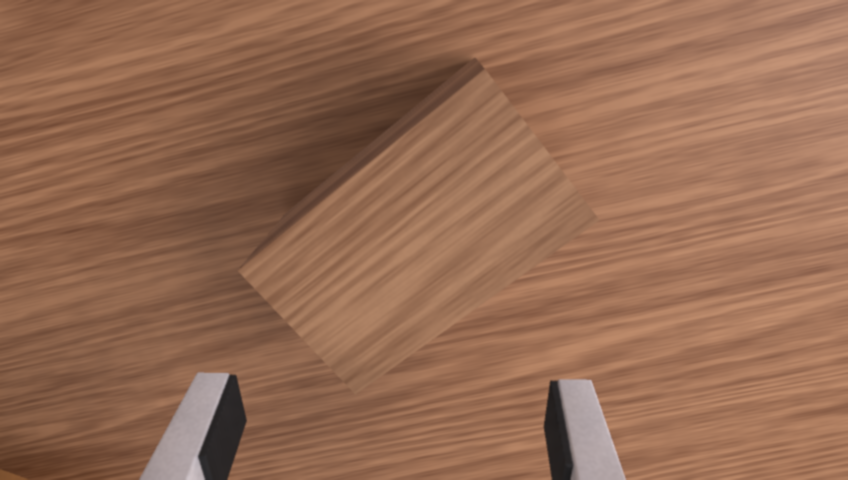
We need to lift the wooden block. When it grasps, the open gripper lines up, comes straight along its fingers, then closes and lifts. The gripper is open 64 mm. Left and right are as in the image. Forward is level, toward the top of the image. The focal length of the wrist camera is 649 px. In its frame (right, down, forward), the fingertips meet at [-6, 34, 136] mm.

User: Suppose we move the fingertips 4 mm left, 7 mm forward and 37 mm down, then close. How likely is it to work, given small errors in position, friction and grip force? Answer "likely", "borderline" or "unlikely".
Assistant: unlikely
